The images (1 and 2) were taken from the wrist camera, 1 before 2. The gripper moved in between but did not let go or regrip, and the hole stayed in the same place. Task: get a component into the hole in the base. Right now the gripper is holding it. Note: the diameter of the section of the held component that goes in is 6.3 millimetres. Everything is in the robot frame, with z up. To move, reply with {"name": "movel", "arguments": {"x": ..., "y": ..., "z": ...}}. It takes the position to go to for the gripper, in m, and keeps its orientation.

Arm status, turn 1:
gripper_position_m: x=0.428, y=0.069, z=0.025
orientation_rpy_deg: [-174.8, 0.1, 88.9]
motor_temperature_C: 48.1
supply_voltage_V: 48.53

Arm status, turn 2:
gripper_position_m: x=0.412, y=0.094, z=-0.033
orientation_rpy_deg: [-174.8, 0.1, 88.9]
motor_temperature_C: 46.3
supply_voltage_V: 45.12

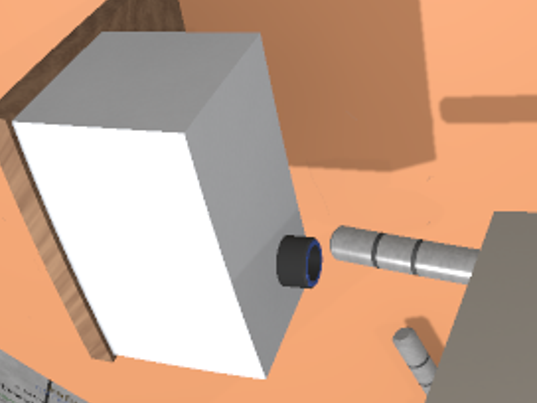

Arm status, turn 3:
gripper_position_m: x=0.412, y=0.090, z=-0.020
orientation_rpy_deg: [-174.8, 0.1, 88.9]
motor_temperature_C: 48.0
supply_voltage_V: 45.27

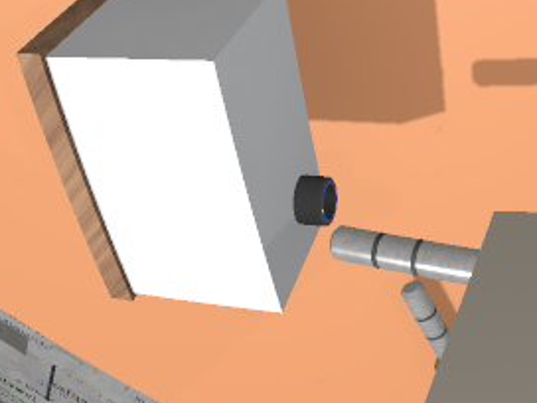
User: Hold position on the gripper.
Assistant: {"name": "movel", "arguments": {"x": 0.412, "y": 0.090, "z": -0.020}}
